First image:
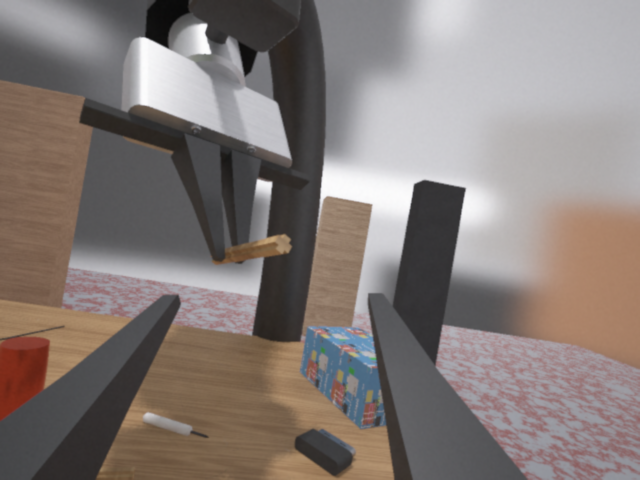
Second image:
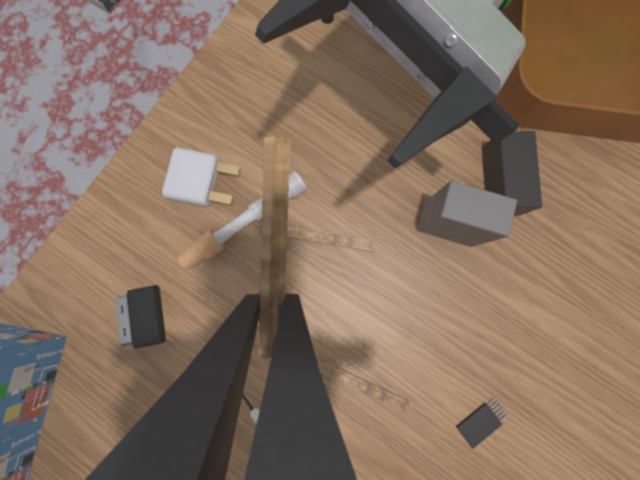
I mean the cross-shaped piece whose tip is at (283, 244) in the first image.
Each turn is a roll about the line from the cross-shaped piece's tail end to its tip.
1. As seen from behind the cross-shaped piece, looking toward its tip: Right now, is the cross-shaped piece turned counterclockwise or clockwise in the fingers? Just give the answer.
counterclockwise
